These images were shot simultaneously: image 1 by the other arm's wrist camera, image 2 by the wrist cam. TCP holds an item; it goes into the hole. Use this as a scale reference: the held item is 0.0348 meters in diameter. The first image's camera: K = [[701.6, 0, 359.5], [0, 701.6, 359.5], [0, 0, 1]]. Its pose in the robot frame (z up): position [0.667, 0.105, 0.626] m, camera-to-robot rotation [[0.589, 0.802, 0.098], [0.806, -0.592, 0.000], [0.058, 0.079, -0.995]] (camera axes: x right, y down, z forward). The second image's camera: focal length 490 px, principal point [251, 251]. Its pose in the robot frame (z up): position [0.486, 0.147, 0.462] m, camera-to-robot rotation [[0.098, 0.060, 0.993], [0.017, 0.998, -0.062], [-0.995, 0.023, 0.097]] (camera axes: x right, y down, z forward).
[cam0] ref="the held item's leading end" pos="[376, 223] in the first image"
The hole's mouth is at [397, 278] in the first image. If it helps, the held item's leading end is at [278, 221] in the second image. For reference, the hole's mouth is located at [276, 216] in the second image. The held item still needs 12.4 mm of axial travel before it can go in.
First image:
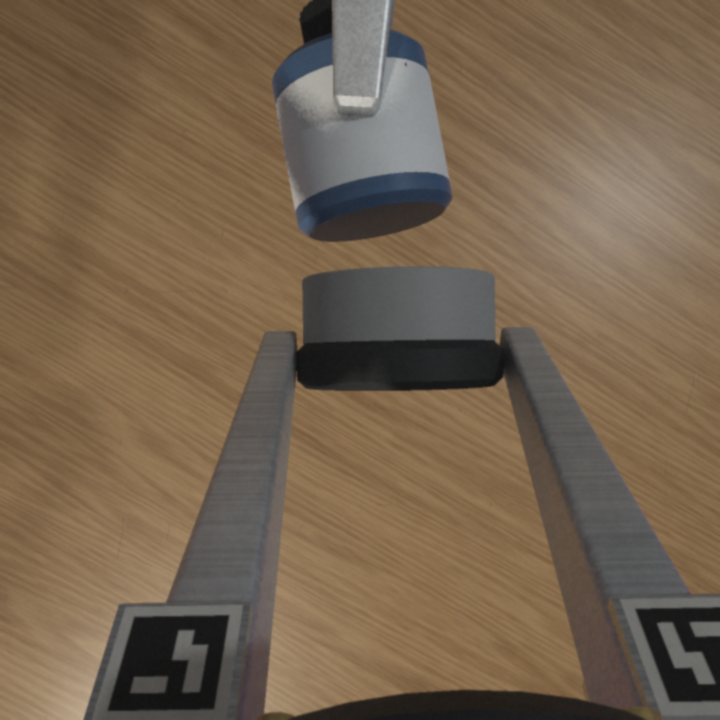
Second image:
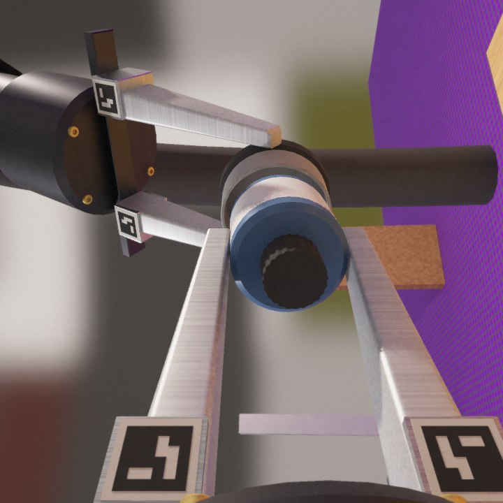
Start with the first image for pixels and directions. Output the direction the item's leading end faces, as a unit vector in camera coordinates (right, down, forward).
[0.18, 0.98, -0.03]

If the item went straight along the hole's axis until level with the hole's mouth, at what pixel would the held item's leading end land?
[377, 278]

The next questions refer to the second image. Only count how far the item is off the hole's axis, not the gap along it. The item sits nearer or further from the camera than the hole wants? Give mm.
Nearer, 4.3 mm.

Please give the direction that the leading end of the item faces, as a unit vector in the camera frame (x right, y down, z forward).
[-0.04, -0.38, 0.93]

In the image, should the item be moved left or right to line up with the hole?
Left

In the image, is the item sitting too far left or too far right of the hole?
Right

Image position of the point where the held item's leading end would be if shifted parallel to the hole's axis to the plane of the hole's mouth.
[277, 205]

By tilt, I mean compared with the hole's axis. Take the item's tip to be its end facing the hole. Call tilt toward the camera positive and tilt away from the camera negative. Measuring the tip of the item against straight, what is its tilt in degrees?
-9°

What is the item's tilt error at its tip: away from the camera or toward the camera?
The tip is off by 9° away from the camera.

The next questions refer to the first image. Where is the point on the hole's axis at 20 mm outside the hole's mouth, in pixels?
[396, 188]

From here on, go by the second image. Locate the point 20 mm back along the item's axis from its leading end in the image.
[284, 241]

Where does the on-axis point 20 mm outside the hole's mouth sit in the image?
[279, 242]
